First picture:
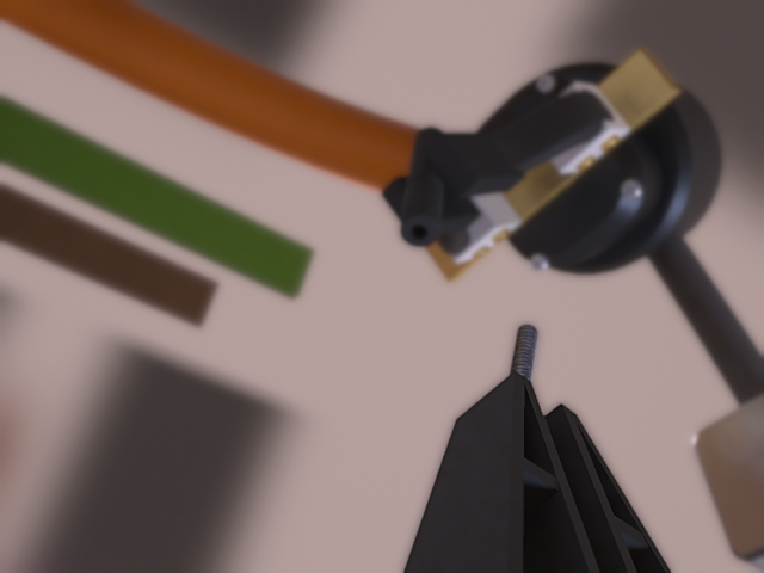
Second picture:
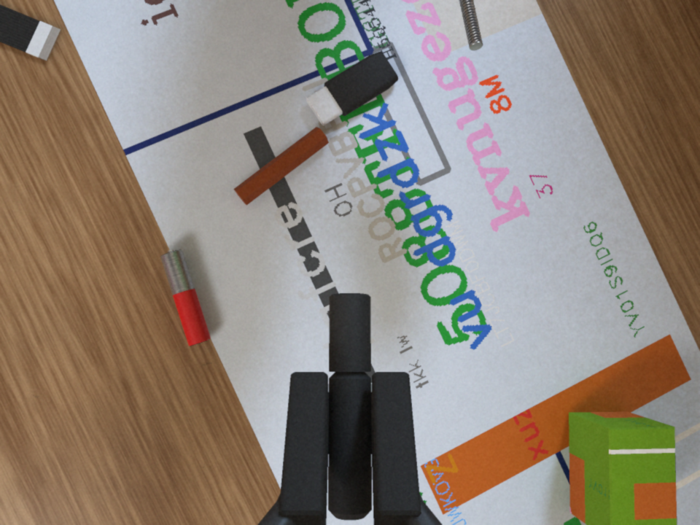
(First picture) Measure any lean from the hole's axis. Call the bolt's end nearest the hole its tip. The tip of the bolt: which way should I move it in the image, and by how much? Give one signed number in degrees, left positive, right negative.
8.2°
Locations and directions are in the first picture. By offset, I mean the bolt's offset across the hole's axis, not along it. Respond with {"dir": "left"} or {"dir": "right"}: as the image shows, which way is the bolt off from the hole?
{"dir": "right"}
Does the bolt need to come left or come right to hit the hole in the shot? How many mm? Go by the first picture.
Left, 17.9 mm
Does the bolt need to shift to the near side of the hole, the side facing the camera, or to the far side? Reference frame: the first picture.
far
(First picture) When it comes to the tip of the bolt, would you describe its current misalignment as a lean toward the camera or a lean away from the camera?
Toward
